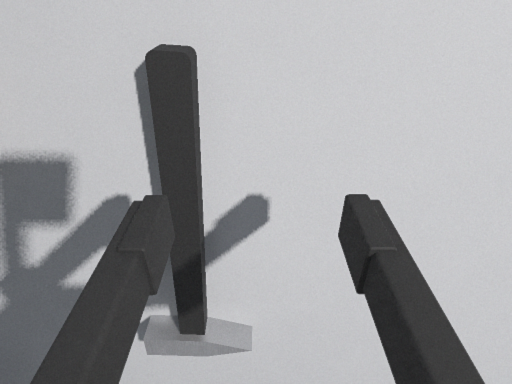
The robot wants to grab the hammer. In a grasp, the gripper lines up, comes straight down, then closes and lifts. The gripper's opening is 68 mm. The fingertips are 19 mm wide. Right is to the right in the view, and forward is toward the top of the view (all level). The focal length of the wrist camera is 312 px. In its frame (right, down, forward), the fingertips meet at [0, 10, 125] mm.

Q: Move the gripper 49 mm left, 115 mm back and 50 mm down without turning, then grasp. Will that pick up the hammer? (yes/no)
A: yes

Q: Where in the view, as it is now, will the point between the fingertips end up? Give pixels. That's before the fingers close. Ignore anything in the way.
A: [189, 297]

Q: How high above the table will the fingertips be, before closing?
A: 4 mm

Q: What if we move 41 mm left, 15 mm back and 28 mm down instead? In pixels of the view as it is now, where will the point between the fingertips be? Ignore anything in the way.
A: [174, 206]

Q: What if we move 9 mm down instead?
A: [256, 203]
